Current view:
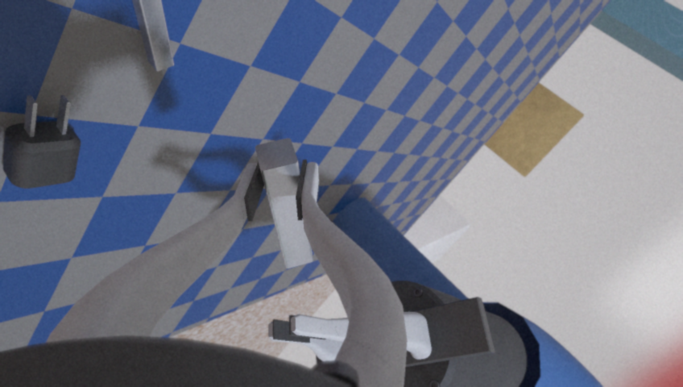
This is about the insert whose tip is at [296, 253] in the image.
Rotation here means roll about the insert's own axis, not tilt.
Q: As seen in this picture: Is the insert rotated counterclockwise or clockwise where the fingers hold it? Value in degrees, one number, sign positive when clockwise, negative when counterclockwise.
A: -17
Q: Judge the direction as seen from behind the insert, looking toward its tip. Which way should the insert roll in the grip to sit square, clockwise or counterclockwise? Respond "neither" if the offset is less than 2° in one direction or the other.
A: clockwise
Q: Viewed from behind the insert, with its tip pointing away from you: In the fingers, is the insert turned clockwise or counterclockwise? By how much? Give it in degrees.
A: counterclockwise, 17°
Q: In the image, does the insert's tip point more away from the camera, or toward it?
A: away
